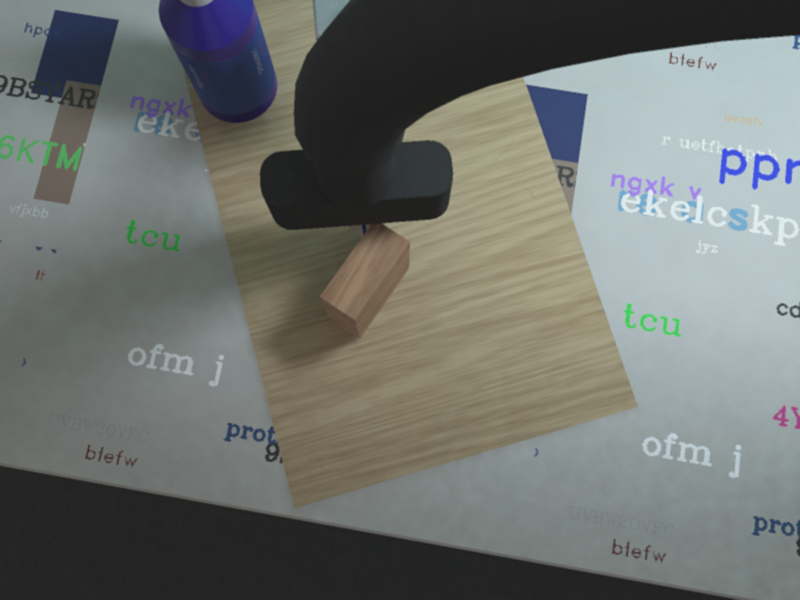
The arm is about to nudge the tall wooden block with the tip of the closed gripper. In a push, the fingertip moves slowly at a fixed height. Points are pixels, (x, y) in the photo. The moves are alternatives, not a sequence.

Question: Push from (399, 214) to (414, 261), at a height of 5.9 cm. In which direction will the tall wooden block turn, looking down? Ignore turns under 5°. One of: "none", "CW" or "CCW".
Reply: CW

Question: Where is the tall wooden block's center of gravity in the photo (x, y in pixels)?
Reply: (367, 281)

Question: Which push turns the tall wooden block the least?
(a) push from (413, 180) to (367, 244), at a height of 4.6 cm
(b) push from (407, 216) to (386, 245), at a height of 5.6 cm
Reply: (b)
